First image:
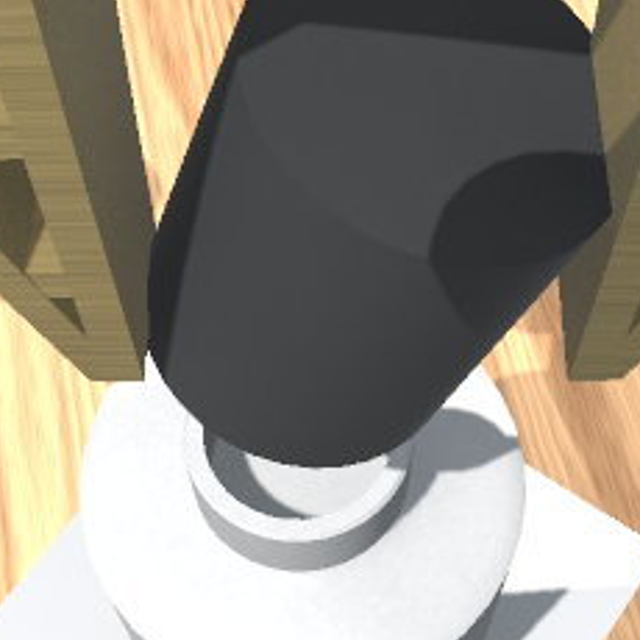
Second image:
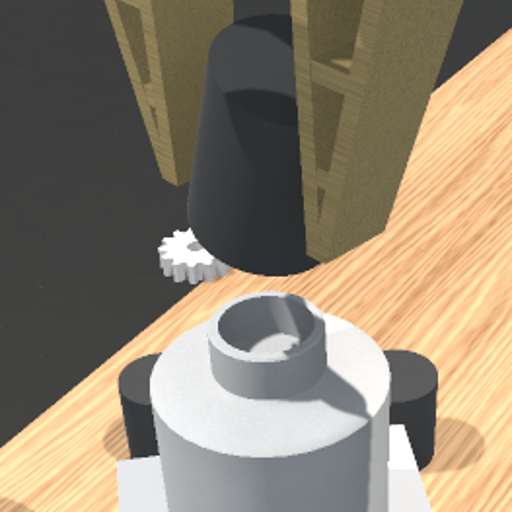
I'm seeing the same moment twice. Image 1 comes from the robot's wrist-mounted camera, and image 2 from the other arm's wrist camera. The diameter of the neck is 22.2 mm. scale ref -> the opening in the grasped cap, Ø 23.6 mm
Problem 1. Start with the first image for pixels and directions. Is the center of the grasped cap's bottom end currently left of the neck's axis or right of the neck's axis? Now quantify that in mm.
0.9 mm right

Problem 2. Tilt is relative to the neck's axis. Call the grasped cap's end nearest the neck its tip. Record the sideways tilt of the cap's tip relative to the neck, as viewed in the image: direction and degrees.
Left, 18°

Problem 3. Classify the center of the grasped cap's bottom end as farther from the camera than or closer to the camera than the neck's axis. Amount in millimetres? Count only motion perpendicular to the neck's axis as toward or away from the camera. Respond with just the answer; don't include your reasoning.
0.1 mm farther
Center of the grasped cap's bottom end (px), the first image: (300, 316)
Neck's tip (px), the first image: (297, 430)
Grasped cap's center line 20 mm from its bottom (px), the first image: (381, 183)
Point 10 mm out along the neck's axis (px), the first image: (294, 384)
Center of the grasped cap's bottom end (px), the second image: (263, 220)
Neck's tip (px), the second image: (266, 323)
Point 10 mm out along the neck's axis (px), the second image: (263, 278)
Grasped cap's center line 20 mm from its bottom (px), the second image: (282, 130)
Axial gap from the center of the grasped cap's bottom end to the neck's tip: 22.4 mm
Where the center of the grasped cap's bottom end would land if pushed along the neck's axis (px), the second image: (270, 325)
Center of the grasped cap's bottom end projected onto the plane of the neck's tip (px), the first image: (307, 428)

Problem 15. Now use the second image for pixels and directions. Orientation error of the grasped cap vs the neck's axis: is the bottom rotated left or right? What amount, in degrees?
12 degrees left

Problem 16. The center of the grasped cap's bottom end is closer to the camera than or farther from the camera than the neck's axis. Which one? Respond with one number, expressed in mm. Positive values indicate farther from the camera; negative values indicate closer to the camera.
-0.6
